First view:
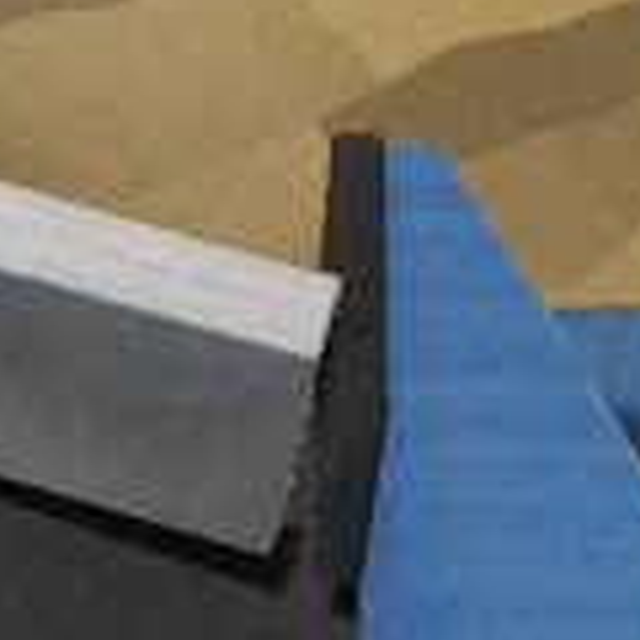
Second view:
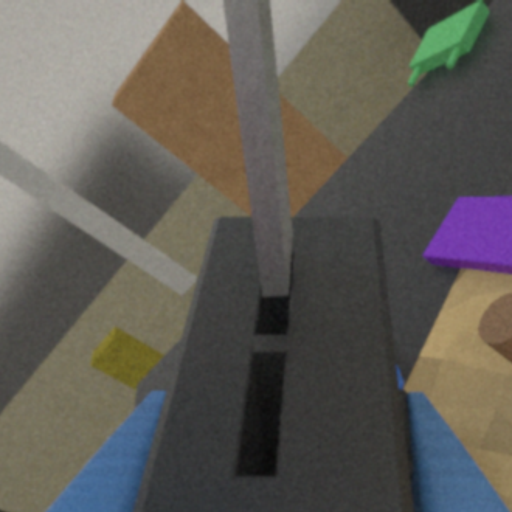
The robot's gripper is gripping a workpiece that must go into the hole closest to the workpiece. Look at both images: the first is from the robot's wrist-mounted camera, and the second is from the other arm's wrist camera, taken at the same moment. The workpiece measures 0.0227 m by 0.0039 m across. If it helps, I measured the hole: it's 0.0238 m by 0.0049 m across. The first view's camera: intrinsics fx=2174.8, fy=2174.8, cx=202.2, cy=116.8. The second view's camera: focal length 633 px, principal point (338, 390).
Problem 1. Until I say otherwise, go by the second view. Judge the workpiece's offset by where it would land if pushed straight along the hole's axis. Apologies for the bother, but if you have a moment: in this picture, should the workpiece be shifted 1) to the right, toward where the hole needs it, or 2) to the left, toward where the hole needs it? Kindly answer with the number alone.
2
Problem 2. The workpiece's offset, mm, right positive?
1 mm
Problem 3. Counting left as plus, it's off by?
-1 mm
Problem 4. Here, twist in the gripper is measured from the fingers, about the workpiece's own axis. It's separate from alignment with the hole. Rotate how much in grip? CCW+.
+15°
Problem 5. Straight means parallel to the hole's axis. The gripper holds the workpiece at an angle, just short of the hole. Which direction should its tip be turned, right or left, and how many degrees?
Left, 3 degrees
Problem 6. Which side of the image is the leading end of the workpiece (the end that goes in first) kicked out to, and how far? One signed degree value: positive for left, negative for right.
-3°
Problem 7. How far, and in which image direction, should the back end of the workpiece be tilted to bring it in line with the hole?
3° to the right
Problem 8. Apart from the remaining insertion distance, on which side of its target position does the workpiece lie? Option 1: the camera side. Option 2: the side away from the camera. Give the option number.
2
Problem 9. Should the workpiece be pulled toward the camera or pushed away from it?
pulled
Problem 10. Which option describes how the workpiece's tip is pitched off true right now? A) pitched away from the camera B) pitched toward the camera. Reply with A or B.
B
